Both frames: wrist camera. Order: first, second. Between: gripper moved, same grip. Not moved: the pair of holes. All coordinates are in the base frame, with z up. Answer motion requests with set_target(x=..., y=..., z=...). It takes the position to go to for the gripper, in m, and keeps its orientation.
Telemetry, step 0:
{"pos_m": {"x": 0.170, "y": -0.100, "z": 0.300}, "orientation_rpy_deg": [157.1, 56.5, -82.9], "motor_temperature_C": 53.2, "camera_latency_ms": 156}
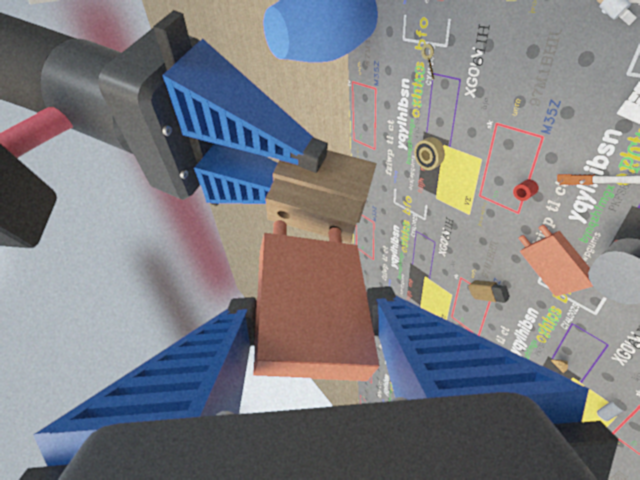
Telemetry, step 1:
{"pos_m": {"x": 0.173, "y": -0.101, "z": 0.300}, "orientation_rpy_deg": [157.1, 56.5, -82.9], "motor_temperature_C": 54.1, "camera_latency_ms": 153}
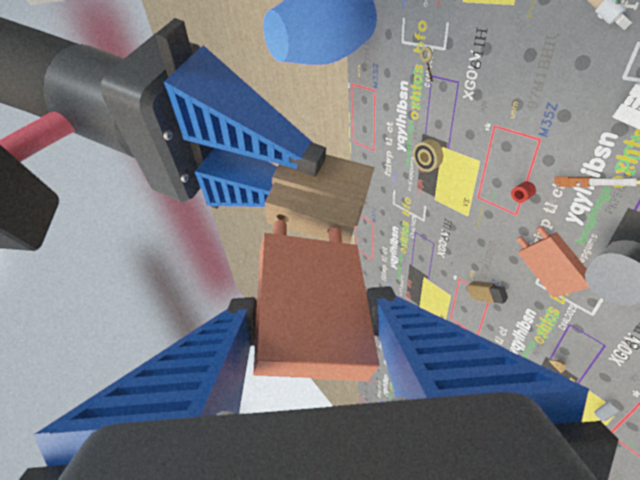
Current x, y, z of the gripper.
{"x": 0.173, "y": -0.101, "z": 0.300}
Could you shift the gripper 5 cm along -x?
set_target(x=0.123, y=-0.101, z=0.300)
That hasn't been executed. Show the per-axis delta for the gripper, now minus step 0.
{"x": 0.003, "y": -0.001, "z": 0.000}
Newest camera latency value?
153 ms
